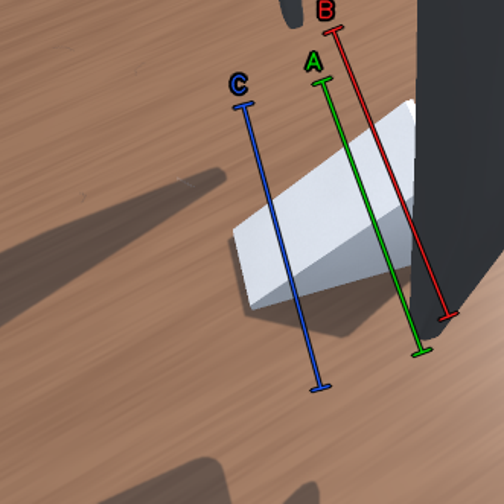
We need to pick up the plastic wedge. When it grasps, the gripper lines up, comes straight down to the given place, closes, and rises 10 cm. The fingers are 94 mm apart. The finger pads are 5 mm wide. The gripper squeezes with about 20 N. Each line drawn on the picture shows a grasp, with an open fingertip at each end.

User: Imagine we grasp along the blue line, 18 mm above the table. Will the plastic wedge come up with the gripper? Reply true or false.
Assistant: false
